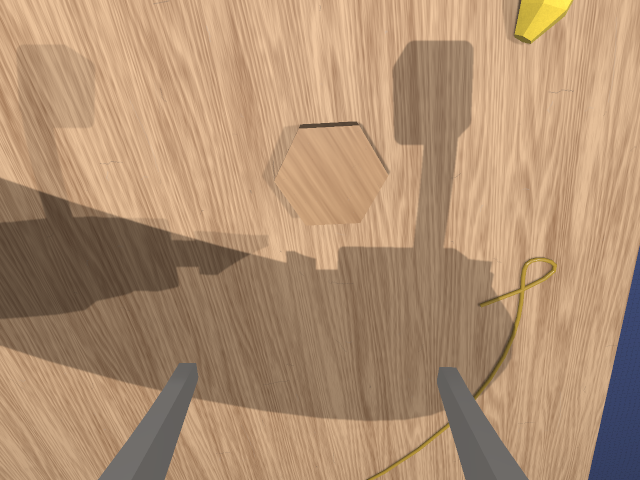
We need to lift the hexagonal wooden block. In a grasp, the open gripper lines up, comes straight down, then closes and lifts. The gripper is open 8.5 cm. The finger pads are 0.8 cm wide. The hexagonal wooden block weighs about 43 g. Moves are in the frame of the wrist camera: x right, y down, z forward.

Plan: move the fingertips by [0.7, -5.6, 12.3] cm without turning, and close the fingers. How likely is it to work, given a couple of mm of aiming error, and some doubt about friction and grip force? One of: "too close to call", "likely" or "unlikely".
too close to call
